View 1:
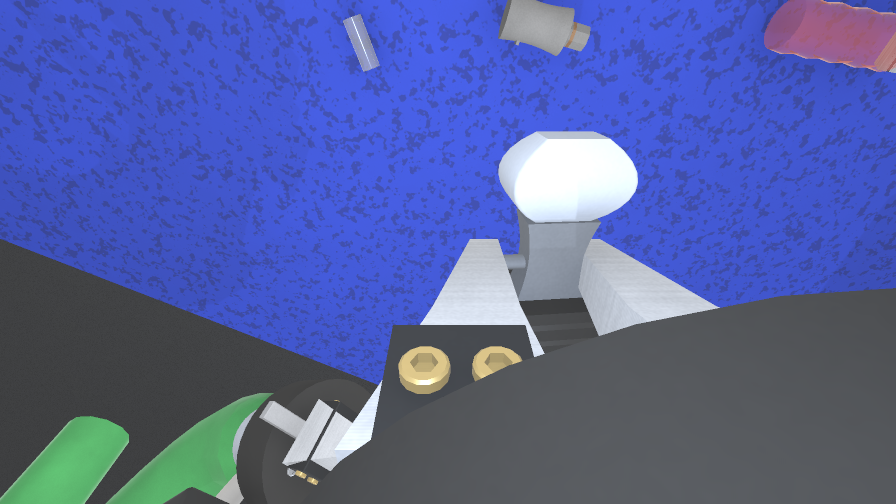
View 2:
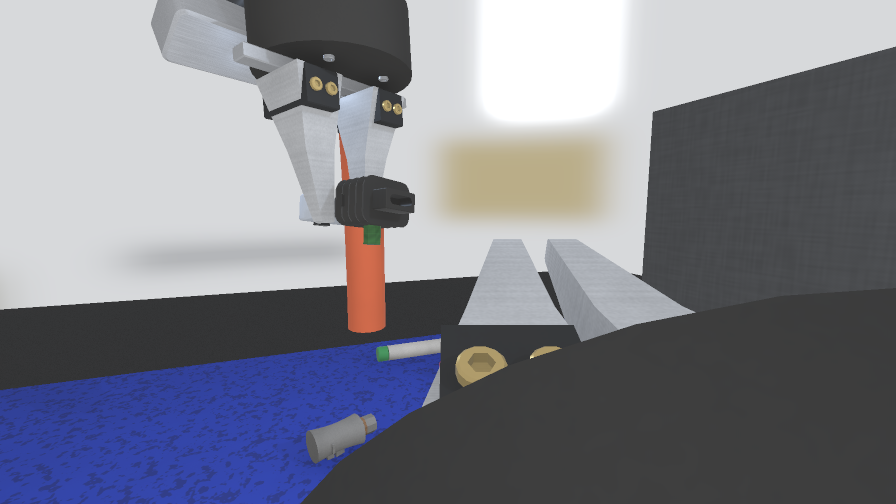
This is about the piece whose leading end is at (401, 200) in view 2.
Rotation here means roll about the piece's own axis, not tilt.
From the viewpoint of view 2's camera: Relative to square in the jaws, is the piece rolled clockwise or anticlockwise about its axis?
Clockwise

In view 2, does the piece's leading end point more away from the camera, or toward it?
Toward
